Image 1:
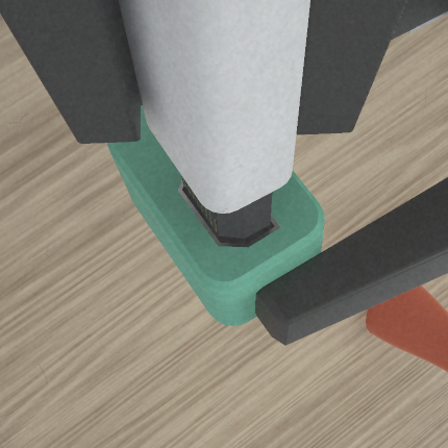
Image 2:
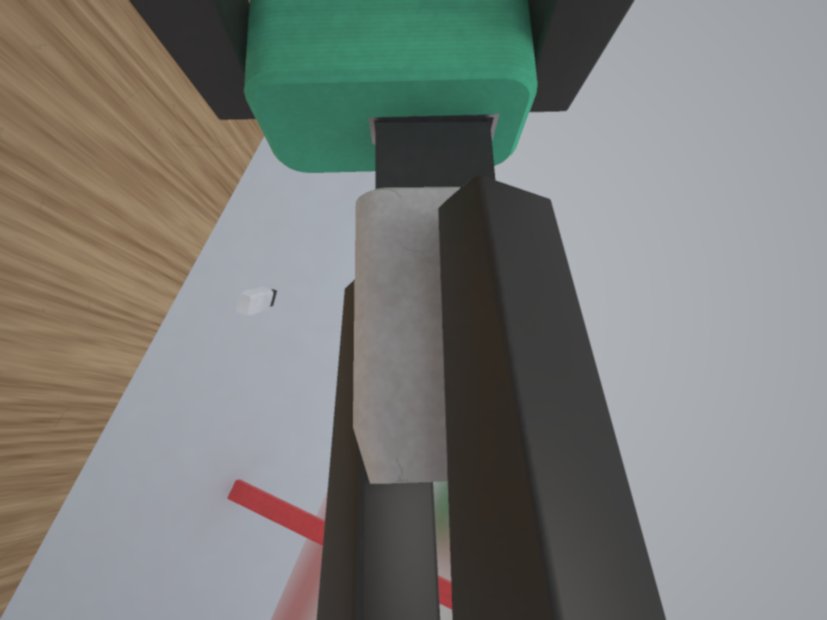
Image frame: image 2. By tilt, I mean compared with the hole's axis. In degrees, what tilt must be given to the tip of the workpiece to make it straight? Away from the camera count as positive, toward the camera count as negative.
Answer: -4°
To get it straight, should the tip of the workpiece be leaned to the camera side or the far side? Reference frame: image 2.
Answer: Lean it 4° to the camera side.
